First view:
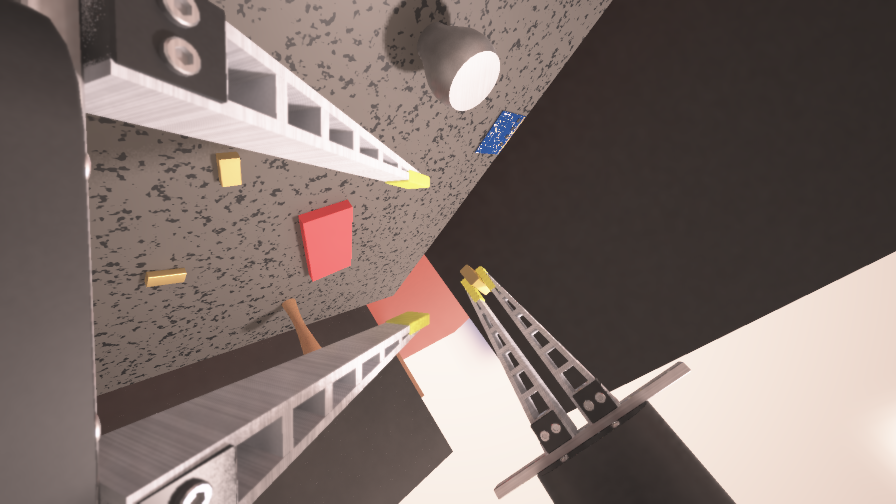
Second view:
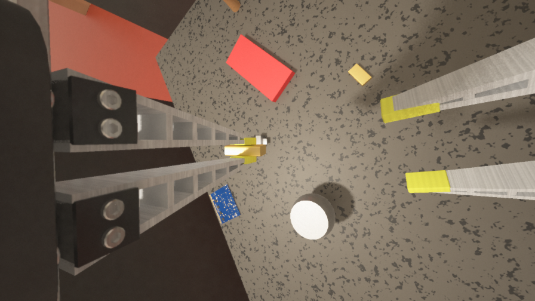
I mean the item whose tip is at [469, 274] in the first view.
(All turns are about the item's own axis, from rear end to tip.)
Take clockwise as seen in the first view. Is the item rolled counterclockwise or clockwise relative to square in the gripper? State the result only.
counterclockwise
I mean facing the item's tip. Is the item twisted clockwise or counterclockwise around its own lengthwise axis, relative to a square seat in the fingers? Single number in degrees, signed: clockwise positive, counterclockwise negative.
-5
